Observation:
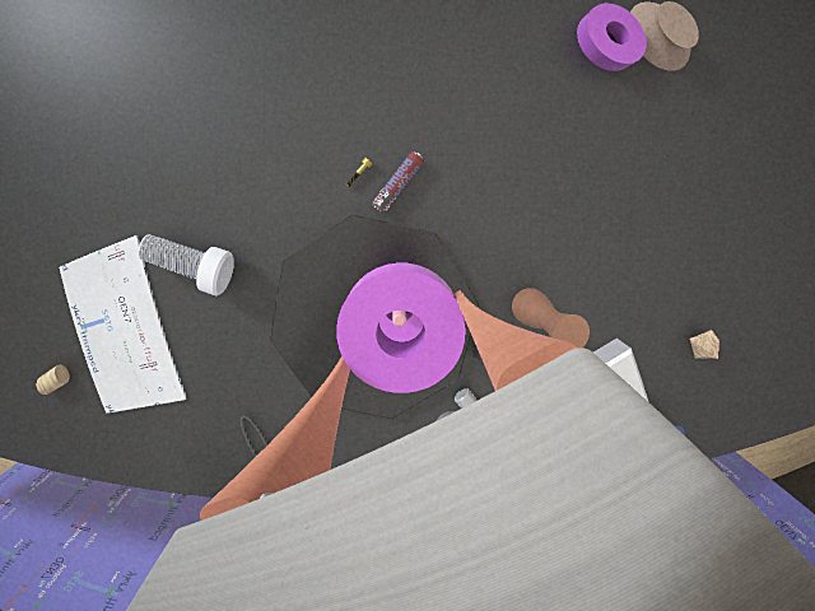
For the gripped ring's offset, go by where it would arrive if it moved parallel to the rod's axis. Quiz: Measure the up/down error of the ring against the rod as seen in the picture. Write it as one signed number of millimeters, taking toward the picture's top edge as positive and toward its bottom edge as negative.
+11.3 mm

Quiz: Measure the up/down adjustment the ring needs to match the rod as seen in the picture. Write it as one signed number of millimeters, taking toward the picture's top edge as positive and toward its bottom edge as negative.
-11.3 mm

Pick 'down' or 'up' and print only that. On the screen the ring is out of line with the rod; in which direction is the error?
up
